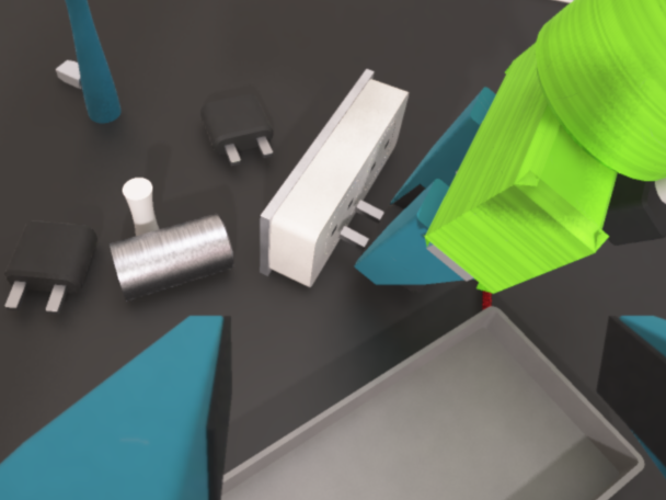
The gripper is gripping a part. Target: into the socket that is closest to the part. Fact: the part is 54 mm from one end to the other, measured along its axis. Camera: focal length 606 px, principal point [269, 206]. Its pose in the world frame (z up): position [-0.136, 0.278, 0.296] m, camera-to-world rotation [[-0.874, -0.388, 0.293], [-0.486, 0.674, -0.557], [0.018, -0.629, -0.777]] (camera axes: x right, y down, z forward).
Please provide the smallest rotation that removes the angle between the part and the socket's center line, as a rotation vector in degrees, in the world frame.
[0, 7, 1]

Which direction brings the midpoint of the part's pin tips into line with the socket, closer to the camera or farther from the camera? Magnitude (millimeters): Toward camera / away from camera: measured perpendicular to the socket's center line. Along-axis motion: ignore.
Can't tell exactly from this view: probably between 12.0 mm closer and 3.0 mm farther. I'd look again from closer, or from another side.

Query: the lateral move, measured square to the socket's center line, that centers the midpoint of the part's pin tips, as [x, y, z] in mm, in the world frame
[0.0, 3.6, 3.1]

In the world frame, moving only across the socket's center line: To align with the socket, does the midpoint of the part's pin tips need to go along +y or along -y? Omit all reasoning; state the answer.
+y

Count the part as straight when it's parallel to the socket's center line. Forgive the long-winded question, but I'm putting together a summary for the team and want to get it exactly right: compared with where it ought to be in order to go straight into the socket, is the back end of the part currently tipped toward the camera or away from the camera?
Away

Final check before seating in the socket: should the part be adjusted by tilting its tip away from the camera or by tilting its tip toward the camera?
It should be adjusted by tilting its tip 5.4° away from the camera.

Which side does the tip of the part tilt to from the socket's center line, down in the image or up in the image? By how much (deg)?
Up, 4.8°

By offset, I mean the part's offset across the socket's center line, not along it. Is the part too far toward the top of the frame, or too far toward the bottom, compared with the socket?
Too far toward the top

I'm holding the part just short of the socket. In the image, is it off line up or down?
up

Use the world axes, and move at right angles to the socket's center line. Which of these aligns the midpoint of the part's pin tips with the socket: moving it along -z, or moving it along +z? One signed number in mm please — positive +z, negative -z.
3.1

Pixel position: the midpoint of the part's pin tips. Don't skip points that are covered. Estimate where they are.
[349, 217]

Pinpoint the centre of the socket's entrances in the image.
[342, 216]

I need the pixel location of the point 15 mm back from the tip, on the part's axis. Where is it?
[372, 230]

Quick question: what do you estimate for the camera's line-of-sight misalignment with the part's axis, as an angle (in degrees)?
85.6°

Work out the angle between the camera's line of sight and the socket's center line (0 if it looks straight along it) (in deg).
79.6°

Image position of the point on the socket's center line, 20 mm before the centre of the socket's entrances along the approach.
[375, 231]

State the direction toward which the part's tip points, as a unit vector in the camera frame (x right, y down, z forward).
[-0.86, -0.47, 0.20]

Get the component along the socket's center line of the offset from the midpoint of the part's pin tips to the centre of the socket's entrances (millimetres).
2.8 mm

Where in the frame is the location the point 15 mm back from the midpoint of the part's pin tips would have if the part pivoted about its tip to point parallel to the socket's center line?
[373, 228]

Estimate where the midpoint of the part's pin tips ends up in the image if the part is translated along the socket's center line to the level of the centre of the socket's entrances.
[344, 216]
